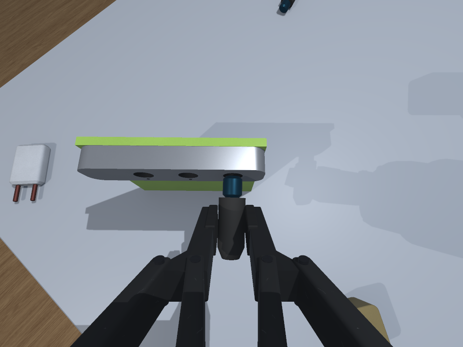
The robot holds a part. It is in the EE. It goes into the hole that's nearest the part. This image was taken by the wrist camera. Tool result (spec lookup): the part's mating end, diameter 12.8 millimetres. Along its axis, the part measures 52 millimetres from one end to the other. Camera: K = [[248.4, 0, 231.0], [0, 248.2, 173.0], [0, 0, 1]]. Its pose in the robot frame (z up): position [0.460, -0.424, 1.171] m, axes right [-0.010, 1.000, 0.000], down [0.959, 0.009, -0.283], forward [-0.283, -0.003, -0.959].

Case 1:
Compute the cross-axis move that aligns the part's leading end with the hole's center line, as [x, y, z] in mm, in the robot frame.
[0.0, 0.0, -2.0]
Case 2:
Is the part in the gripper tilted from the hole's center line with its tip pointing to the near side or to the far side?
near side
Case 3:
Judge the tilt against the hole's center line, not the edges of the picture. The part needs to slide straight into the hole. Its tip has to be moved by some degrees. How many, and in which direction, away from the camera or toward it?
10 degrees, away from the camera.
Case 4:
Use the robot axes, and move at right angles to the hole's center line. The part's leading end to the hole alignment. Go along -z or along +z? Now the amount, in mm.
Hard to tell from this view: somewhere between 4.0 mm -z and 6.0 mm +z. A closer look or another angle would help.
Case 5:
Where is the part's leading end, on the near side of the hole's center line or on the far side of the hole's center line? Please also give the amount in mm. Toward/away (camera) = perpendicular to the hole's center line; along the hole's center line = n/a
Unclear from this view: probably between 8.0 mm to the near side and 3.0 mm to the far side. I'd look again from closer, or from another side.
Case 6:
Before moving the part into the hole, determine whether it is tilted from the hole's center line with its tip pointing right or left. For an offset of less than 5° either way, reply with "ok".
ok
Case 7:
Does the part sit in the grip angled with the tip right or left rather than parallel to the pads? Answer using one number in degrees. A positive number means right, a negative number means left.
+2
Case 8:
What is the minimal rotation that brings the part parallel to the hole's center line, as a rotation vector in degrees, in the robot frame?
[0, -10, 1]
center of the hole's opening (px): (232, 175)
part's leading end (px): (232, 176)
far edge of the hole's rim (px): (232, 178)
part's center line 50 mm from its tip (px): (230, 254)
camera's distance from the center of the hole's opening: 16.6 cm
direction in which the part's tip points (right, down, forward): [0.03, -0.99, 0.11]
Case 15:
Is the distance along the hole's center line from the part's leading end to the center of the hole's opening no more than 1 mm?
yes
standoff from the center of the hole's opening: 0.9 mm
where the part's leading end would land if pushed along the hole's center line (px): (232, 175)
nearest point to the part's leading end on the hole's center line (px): (232, 177)
